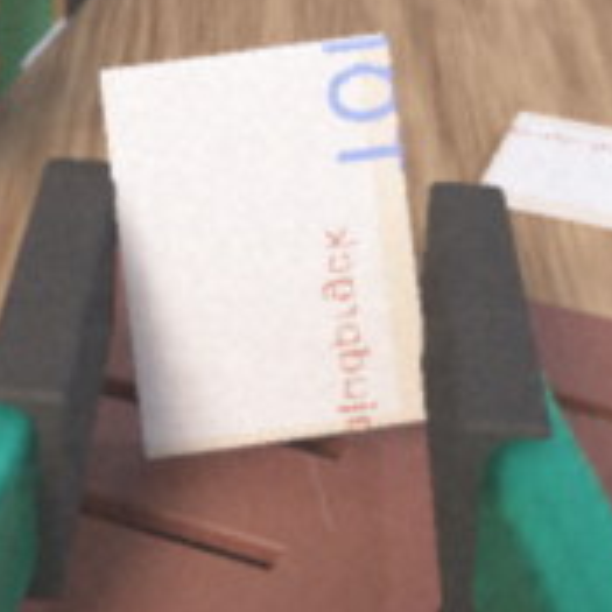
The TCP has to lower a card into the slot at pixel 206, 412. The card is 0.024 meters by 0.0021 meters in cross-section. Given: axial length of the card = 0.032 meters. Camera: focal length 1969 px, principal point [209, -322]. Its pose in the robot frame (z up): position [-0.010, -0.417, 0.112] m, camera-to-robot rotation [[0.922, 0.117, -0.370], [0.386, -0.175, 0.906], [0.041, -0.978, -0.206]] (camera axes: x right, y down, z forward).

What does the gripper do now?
Swing the card's top 10 deg to the right and 13 deg nearer to the camera, pivoting on its lower end. Roll it 26 deg clockwise, as seen from its top. Shift the card 7 mm to the left and 6 mm further from the camera. Then push it straight in.
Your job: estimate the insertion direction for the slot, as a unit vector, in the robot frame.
[0.00, 0.00, -1.00]
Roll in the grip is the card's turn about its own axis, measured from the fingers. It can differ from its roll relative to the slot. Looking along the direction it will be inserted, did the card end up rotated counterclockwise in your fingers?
Yes
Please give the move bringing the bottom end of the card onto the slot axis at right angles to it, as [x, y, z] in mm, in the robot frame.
[-8.7, 3.1, 0.0]
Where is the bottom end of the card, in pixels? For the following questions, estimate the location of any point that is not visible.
[289, 435]
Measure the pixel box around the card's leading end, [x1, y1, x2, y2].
[146, 411, 433, 460]
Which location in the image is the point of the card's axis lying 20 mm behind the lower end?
[260, 196]
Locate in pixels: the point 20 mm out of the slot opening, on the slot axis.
[216, 199]
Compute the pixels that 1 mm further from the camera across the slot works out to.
6.6
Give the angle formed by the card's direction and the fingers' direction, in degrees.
102
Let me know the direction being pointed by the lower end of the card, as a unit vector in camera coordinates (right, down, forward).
[0.12, 0.99, -0.02]
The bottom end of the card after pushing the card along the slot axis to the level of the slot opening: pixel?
[288, 458]
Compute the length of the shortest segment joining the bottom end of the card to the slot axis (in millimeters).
9
